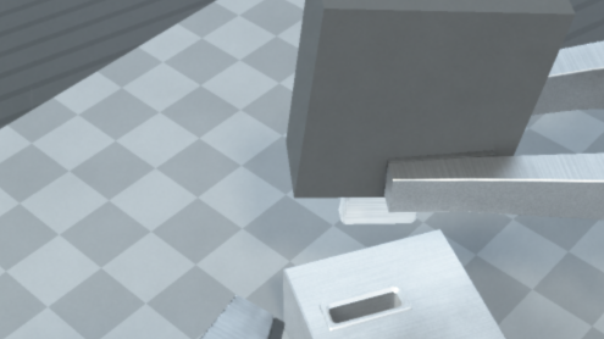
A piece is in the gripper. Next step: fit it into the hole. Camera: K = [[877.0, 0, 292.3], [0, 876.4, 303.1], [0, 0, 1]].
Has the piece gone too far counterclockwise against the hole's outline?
No

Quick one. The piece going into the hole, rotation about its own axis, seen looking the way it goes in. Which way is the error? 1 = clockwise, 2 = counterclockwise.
1

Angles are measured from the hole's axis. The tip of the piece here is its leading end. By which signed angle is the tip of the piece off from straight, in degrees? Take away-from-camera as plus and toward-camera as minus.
+2°

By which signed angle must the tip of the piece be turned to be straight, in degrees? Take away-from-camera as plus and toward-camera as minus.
-2°

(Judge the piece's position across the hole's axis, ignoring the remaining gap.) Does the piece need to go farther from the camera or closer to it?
Closer to the camera, by 13 mm.

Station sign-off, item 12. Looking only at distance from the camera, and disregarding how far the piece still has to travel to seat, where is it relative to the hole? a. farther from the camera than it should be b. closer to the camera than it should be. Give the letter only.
a

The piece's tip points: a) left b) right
a

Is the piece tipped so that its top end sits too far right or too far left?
right
